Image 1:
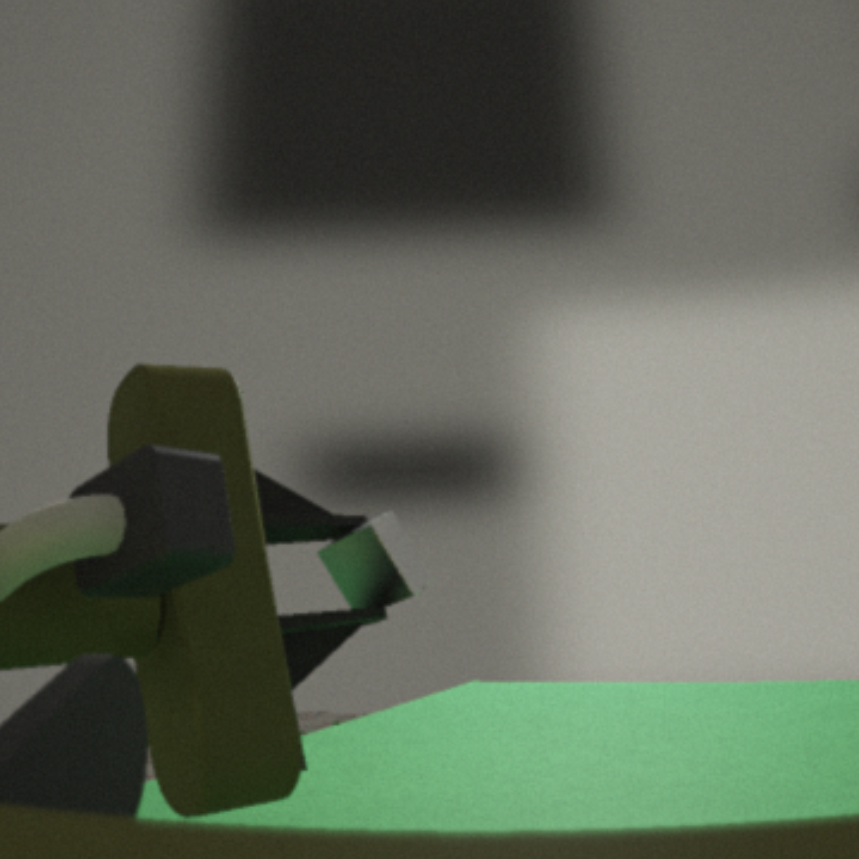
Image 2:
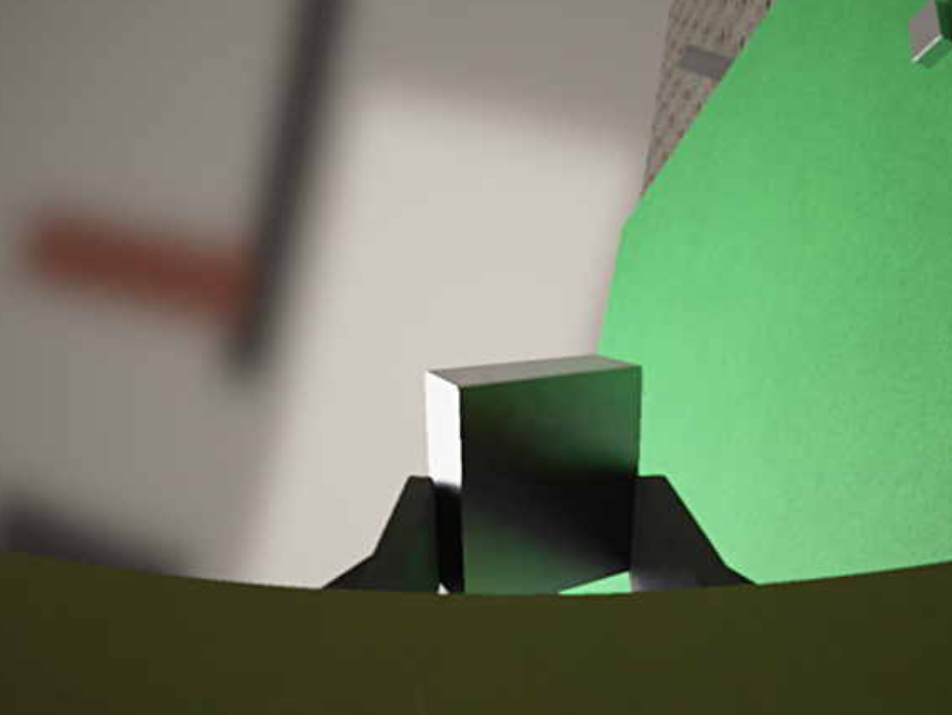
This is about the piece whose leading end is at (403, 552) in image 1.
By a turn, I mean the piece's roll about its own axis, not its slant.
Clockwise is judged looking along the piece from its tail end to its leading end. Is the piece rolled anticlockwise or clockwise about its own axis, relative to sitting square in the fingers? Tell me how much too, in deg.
26.0° clockwise
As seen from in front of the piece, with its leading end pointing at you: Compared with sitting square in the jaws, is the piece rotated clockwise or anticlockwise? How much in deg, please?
26.0° anticlockwise
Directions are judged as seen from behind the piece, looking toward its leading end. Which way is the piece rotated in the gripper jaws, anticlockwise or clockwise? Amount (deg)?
26.0° clockwise
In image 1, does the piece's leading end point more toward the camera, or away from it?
Toward
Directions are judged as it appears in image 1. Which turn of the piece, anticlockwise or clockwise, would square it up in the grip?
Clockwise
